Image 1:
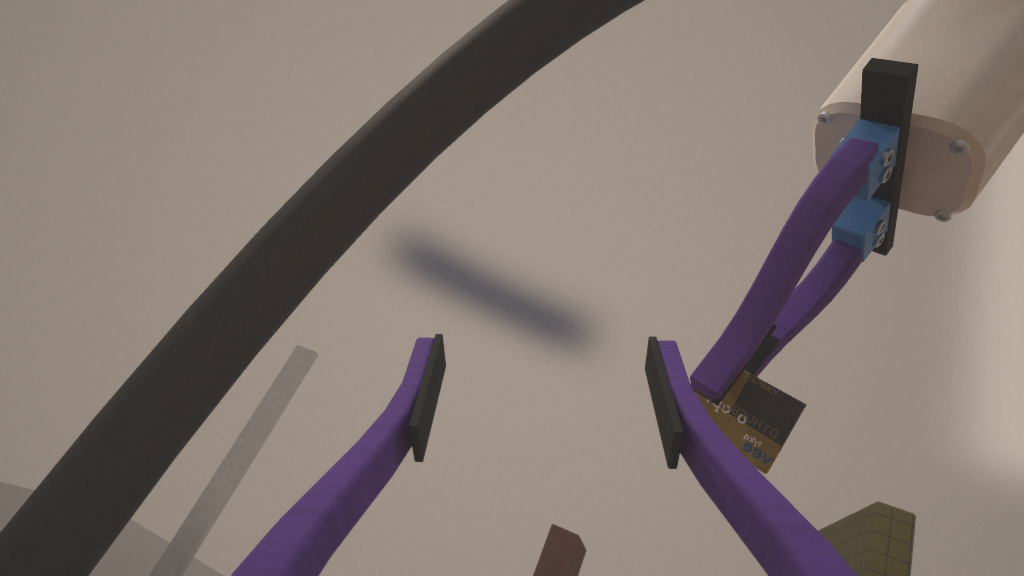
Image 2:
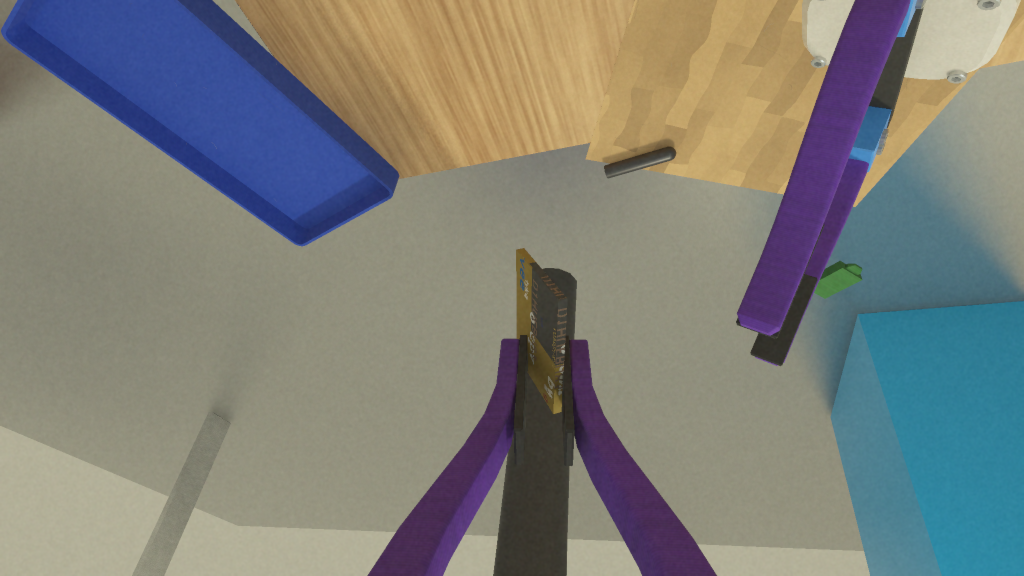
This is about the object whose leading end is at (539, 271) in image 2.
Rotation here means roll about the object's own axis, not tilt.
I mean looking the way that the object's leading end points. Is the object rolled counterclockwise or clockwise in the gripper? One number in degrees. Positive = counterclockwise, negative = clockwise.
-24

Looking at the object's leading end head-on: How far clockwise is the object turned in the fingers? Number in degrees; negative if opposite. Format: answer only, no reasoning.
-24

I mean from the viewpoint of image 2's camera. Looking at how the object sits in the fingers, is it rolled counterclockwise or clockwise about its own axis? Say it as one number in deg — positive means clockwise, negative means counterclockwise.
-24
